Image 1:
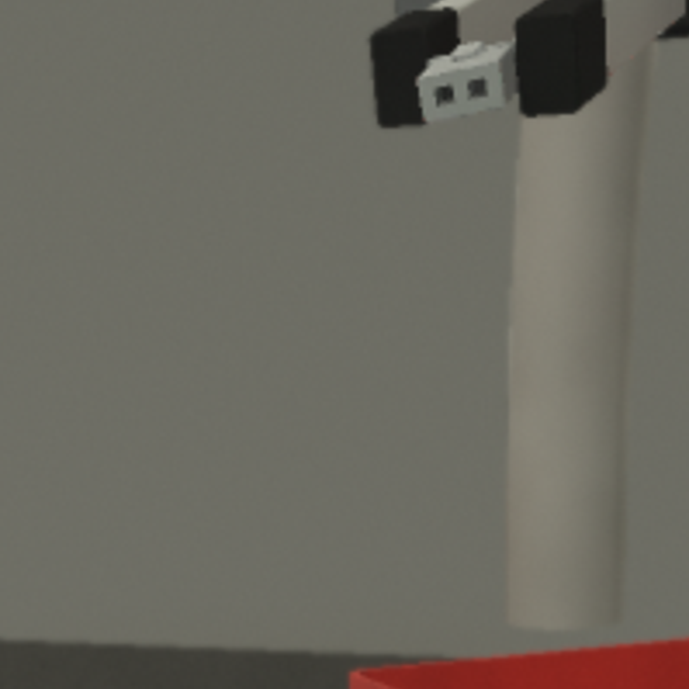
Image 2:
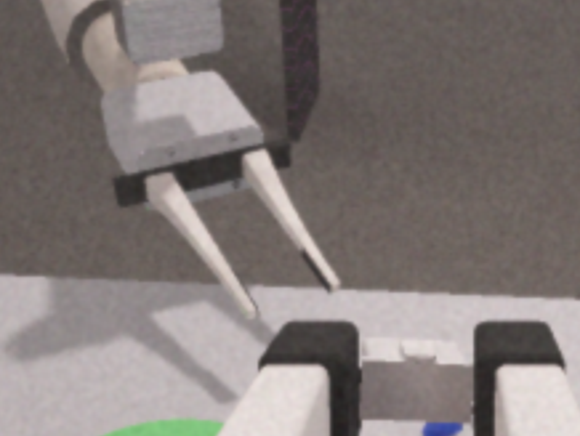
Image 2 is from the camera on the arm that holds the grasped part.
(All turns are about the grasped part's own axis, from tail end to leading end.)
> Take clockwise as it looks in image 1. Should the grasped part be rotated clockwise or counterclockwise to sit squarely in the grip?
clockwise
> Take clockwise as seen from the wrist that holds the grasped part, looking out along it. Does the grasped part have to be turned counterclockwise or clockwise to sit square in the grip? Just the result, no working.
counterclockwise
